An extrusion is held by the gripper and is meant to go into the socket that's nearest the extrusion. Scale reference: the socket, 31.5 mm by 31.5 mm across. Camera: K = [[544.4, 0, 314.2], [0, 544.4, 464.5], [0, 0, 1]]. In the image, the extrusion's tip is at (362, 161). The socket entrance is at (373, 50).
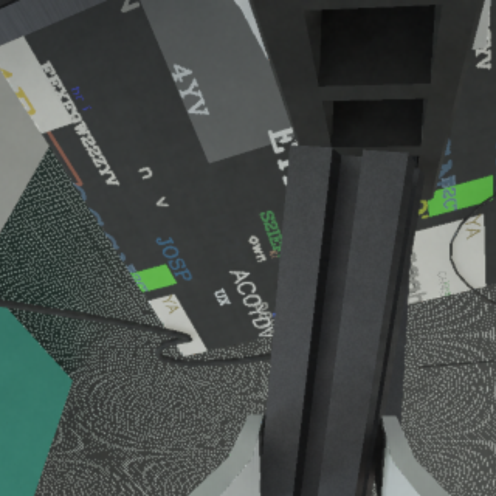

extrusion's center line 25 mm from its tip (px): (349, 260)
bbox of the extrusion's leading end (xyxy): [290, 144, 425, 176]
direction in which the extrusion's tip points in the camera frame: [0.12, -0.93, -0.35]
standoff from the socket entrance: 25.3 mm
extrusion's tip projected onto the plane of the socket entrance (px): (366, 58)
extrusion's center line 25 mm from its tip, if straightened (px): (357, 258)

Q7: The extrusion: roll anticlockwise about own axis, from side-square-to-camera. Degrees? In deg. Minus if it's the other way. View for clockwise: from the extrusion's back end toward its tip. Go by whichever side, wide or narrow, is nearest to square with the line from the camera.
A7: +15.0

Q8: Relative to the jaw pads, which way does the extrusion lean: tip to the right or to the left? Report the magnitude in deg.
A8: 6.1° right

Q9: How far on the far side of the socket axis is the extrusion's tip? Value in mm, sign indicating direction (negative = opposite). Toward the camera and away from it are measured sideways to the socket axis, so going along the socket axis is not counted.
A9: +3.3

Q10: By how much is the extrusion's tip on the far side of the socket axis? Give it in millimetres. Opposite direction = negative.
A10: +3.3

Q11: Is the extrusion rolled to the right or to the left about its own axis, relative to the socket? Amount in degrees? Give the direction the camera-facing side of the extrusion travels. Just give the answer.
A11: 10.3° left

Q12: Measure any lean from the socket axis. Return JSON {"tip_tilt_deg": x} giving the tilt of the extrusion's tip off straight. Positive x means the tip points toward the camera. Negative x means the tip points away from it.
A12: {"tip_tilt_deg": 12.3}

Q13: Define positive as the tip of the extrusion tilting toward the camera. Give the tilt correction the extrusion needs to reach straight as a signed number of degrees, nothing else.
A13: -12.3

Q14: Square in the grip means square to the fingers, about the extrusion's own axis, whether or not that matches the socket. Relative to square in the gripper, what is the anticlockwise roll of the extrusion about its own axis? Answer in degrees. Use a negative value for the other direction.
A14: +17.3

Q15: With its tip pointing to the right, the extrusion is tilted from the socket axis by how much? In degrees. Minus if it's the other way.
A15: +5.4

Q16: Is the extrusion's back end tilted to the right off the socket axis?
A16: no
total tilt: 13.4°
